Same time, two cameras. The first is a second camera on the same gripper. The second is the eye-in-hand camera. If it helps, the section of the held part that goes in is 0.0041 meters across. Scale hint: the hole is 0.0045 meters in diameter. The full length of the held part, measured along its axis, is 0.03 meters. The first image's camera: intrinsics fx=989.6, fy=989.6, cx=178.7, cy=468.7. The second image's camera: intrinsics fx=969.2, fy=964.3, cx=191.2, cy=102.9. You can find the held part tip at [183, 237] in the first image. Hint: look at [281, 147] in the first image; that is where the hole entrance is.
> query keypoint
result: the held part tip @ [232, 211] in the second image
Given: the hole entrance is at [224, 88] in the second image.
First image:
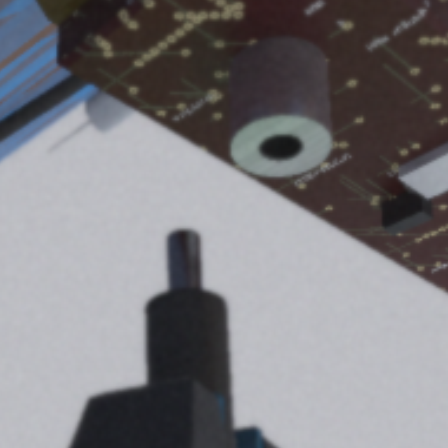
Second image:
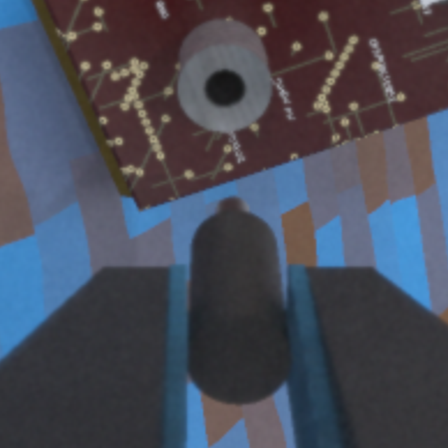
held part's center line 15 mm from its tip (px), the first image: [188, 356]
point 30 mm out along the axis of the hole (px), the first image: [290, 400]
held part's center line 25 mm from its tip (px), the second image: [237, 331]
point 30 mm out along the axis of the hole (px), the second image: [235, 209]
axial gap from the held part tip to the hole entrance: 7.7 mm
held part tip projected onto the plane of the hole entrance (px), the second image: [230, 181]
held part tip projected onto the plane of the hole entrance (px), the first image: [183, 179]
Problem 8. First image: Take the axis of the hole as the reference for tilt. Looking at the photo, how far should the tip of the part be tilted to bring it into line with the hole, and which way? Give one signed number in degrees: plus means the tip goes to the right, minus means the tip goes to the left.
1.8°
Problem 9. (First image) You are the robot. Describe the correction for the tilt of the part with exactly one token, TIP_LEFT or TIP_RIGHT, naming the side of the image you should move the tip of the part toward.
TIP_RIGHT
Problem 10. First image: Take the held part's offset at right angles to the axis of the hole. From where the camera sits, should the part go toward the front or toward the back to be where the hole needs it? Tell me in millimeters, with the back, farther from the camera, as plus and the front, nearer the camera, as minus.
-5.4 mm
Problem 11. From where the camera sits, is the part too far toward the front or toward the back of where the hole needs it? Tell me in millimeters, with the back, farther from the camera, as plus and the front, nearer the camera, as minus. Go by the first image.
+5.4 mm
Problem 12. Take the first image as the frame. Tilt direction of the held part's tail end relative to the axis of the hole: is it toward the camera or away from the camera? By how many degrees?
toward, 2.1°
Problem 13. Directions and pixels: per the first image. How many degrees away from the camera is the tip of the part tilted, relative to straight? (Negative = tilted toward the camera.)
2.1°
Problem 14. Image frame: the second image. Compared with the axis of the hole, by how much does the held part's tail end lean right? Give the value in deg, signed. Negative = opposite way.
-1.0
